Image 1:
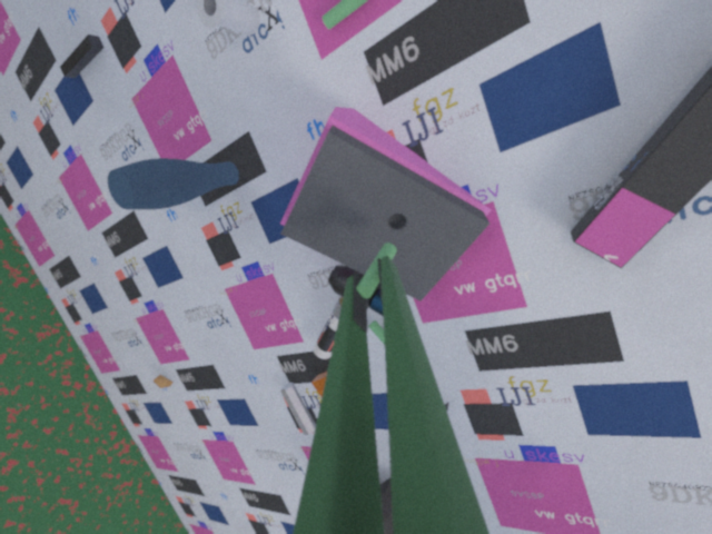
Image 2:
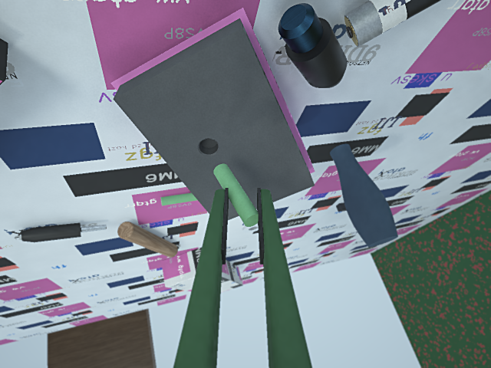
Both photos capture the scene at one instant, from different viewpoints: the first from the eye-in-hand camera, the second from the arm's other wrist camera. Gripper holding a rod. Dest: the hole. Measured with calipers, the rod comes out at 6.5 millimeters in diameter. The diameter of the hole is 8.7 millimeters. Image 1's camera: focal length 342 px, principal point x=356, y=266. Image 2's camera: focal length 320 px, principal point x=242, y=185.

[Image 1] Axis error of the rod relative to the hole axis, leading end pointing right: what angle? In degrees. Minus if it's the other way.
21

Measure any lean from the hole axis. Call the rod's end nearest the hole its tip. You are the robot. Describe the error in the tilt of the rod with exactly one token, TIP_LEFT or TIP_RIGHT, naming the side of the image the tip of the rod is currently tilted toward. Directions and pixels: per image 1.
TIP_RIGHT

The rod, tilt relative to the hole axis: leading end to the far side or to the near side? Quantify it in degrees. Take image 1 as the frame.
Near side, 6°

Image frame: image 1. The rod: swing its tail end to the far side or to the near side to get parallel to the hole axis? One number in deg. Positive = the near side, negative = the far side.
6

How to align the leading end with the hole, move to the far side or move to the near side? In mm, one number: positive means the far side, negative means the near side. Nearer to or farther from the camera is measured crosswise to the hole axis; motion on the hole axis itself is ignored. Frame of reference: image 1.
-3.6

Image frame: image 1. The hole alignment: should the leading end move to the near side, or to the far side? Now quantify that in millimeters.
Near side, 3.6 mm
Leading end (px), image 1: x=389, y=248
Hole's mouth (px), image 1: x=397, y=221
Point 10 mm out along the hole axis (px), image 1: x=397, y=232
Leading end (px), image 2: x=220, y=169
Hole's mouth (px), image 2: x=208, y=147
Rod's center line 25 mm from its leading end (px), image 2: x=248, y=213
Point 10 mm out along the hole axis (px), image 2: x=208, y=160
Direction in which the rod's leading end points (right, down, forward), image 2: [-0.44, -0.66, 0.61]
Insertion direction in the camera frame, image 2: [-0.08, -0.65, 0.75]
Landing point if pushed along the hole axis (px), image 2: x=219, y=144
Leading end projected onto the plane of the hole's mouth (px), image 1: x=389, y=228

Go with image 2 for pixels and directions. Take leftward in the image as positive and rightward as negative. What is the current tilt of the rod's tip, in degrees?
21°

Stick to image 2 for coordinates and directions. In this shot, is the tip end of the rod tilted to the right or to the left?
It's tilted to the left.
